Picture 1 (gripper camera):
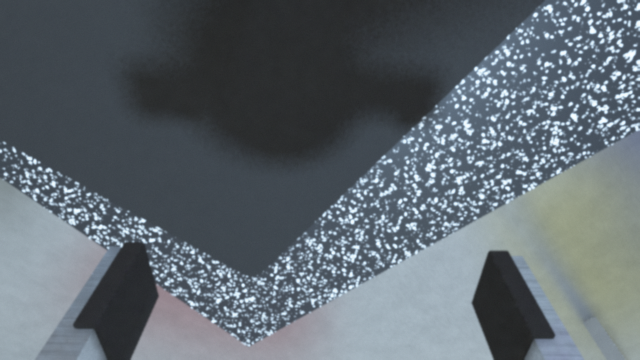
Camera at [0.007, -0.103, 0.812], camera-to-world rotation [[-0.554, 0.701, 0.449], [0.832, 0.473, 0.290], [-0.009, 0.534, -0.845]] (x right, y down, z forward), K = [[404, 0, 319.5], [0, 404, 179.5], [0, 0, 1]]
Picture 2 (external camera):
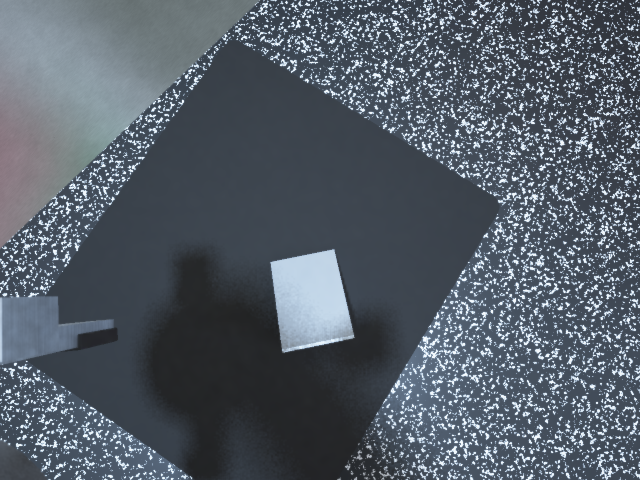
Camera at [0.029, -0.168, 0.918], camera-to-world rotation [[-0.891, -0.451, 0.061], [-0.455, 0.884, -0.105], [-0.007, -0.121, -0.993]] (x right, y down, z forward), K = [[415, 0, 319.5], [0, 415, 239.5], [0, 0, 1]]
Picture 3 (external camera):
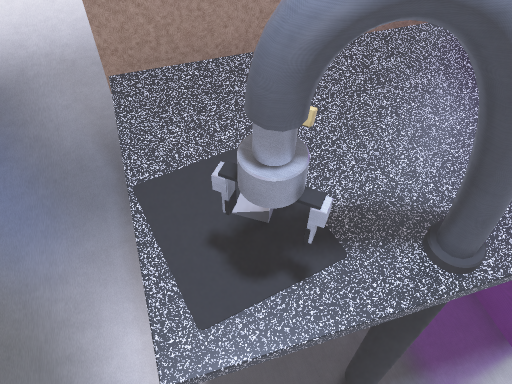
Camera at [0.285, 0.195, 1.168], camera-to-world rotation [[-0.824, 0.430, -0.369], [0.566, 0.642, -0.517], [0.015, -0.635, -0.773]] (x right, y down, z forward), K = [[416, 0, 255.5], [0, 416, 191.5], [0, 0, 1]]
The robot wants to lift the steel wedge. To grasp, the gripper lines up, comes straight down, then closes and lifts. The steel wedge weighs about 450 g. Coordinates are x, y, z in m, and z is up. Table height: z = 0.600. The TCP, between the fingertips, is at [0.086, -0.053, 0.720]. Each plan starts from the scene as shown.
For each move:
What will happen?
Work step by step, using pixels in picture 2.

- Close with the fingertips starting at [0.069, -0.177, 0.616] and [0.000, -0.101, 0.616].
Open fingertips: [279, 254] and [316, 395]
Their height above the table: 0.016 m
Way in: clear.
The fingers overlap it by 0.017 m from their tips.
They meet a corner or a slope.
That's too steep for friction to hold.
Answer: It slips out of the fingers as they lift.

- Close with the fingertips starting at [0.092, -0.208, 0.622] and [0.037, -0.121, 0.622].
Open fingertips: [270, 201] and [281, 345]
Their height above the table: 0.022 m
Way in: a finger hits the steel wedge at [297, 347].
Answer: A finger hits the steel wedge on the way in.
